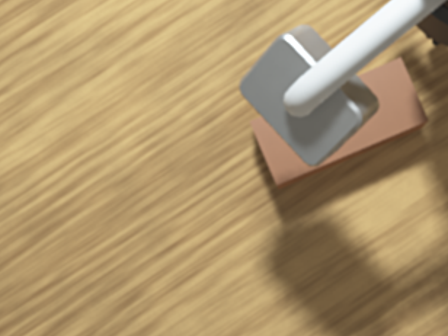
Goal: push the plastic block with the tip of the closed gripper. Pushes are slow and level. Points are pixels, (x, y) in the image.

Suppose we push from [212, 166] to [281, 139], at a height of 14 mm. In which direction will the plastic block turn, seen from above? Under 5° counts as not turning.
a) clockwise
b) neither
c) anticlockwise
b
